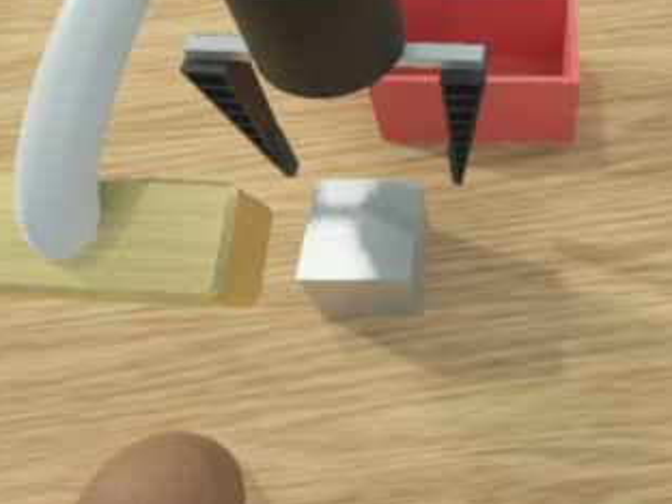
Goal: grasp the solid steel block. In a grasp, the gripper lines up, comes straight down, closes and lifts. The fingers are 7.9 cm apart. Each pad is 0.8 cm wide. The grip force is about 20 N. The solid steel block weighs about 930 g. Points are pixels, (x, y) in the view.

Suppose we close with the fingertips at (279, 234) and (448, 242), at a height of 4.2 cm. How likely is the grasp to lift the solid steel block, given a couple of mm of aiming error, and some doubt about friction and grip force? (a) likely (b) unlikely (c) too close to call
a
